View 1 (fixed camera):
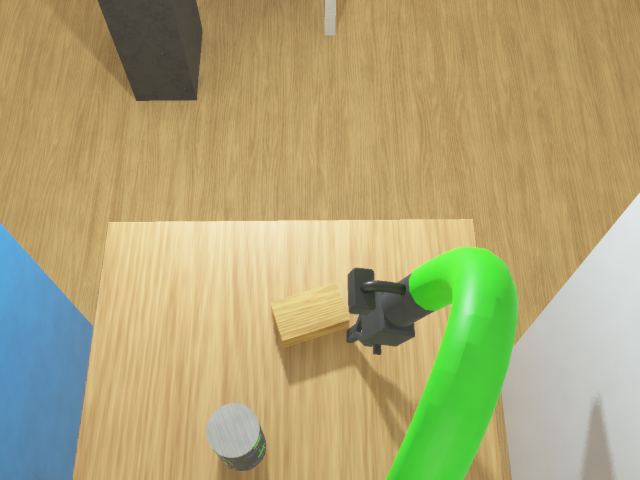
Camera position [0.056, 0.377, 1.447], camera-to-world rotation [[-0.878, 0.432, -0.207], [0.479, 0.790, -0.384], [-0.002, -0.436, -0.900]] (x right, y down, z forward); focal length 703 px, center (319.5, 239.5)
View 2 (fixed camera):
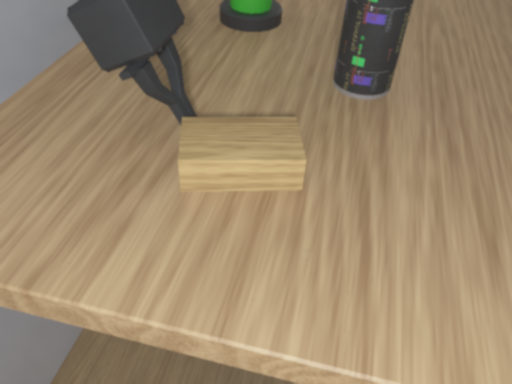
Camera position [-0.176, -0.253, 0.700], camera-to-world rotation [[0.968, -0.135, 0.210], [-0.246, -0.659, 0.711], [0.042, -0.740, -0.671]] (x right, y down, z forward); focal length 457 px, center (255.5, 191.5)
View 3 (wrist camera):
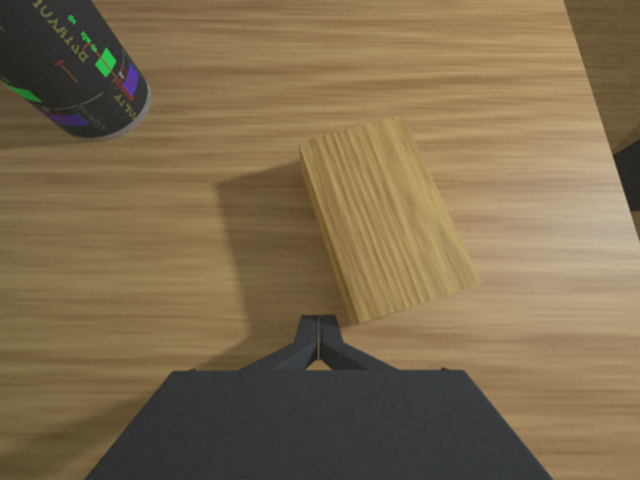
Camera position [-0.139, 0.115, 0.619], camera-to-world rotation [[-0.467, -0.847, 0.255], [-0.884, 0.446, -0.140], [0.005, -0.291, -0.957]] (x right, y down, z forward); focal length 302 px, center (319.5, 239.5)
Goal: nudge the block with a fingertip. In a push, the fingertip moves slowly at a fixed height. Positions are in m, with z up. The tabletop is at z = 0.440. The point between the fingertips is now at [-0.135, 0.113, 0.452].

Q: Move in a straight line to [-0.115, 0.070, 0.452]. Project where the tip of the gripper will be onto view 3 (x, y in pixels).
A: [368, 254]

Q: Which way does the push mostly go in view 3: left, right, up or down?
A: up

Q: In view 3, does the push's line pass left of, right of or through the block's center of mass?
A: Right of it

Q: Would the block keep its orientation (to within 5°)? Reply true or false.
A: false
